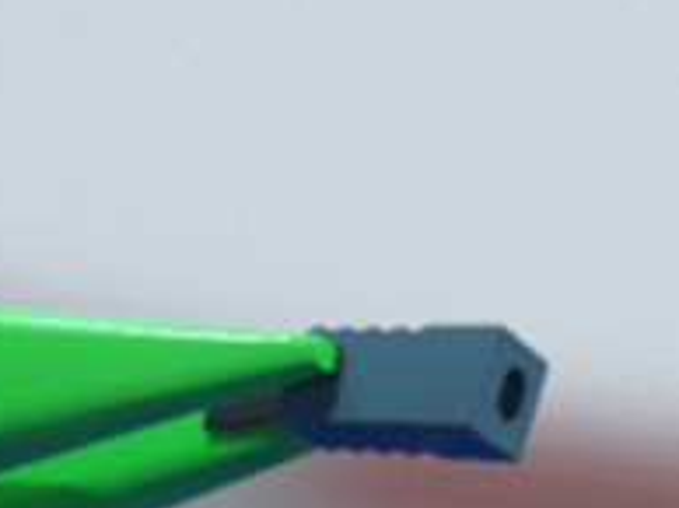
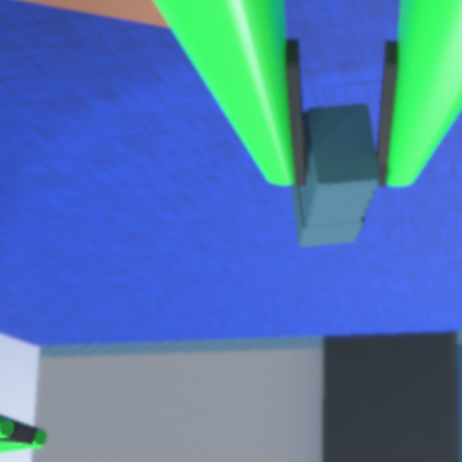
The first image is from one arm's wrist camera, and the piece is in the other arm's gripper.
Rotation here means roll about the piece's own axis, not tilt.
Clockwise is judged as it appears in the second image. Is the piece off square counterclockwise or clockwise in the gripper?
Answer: Counterclockwise
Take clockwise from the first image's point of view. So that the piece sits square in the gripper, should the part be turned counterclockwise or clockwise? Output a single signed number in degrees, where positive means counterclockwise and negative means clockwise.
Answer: 8
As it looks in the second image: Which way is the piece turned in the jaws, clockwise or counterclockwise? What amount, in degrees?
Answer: Counterclockwise, 8°
